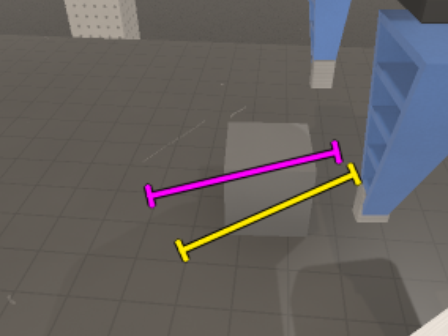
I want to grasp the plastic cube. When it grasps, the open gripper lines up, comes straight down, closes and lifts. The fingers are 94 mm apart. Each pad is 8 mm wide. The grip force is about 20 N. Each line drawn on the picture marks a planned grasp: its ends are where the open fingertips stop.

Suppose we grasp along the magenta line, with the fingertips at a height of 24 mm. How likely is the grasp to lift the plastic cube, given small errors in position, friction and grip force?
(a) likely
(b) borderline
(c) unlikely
a
